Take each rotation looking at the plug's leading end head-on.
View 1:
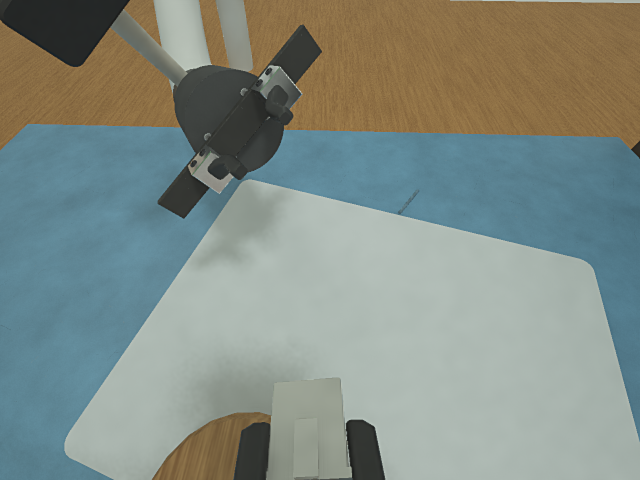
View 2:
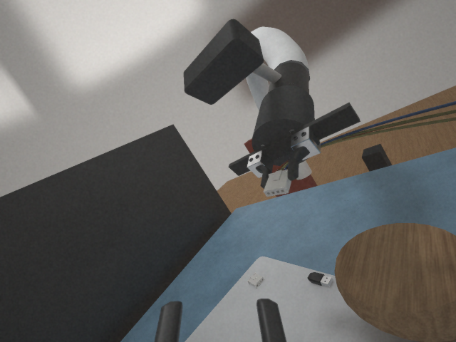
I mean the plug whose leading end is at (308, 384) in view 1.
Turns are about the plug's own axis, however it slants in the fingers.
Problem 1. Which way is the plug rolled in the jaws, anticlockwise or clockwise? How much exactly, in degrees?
Clockwise, 8 degrees
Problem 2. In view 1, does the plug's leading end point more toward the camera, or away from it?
Away
